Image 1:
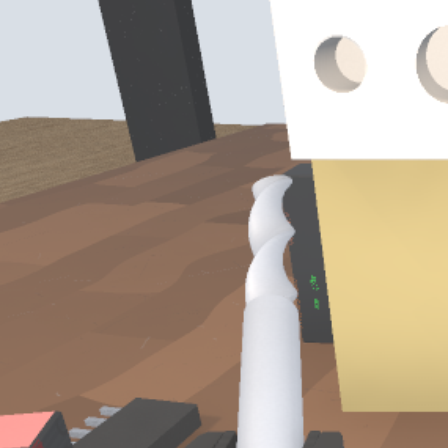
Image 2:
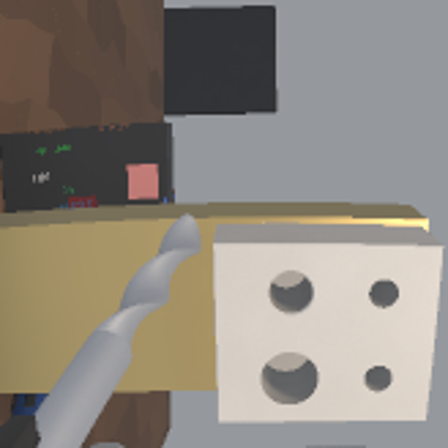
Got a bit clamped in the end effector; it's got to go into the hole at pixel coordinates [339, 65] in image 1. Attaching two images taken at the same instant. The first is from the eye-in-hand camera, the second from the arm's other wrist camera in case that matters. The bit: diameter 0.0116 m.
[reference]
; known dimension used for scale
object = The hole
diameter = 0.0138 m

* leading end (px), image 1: [272, 184]
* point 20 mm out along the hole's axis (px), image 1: [322, 72]
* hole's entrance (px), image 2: [290, 293]
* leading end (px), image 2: [191, 230]
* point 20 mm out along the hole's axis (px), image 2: [294, 313]
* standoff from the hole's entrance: 4 mm
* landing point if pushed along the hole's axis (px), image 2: [192, 228]
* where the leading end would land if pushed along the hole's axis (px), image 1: [275, 181]
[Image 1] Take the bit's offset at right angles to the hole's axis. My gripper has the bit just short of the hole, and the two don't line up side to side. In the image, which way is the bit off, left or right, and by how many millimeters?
Left, 22 mm
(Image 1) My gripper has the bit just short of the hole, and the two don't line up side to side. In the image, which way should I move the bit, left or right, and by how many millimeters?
Right, 22 mm
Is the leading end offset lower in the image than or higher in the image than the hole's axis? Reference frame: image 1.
lower
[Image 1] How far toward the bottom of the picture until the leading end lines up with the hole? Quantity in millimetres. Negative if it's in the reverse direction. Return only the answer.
-31
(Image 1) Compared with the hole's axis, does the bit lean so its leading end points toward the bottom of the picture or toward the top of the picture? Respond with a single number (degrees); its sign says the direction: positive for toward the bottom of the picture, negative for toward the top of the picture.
-14
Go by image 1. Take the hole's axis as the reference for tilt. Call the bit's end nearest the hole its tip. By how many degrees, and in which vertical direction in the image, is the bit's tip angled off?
14° up
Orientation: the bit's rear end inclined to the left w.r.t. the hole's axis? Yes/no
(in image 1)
no
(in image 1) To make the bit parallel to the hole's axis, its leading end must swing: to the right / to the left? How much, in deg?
13° right
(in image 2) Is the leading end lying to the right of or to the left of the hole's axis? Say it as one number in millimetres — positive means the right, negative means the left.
-31
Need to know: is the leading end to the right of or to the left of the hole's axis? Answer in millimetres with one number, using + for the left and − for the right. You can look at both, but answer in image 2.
31
